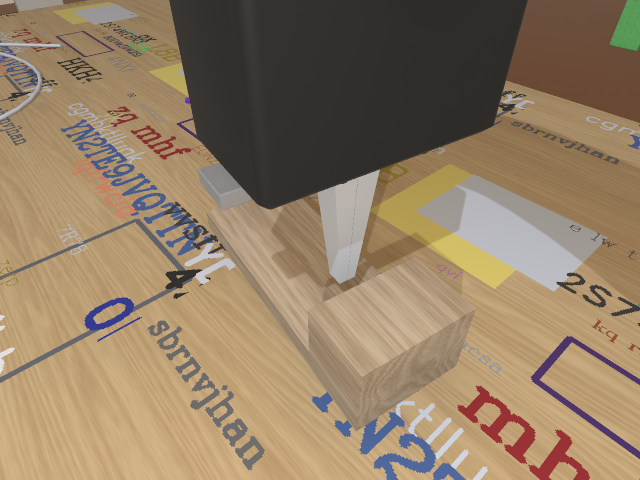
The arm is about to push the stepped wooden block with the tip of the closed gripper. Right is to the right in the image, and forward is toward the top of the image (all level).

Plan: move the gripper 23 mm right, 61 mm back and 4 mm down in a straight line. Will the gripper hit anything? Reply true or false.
true
